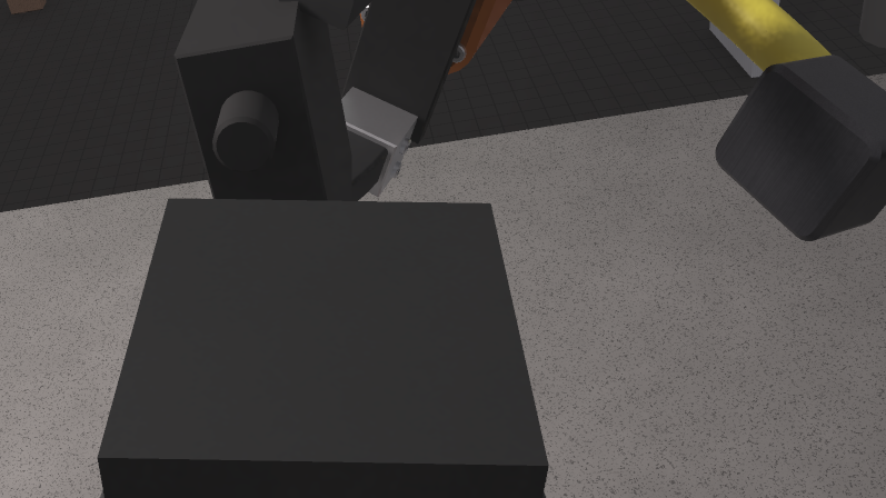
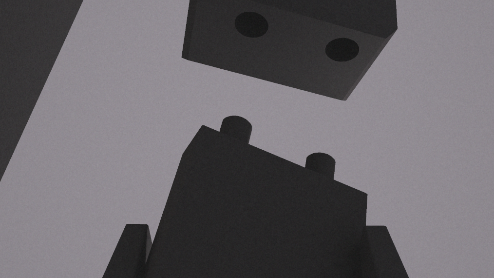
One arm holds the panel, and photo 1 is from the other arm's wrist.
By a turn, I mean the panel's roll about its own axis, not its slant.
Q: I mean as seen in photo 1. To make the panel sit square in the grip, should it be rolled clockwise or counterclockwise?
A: Clockwise
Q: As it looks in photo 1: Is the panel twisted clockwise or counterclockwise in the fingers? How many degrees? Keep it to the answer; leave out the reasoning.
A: Counterclockwise, 25°
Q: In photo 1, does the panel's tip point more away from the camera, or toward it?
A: Toward
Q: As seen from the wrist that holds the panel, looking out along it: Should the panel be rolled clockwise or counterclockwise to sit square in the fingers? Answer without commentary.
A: Counterclockwise
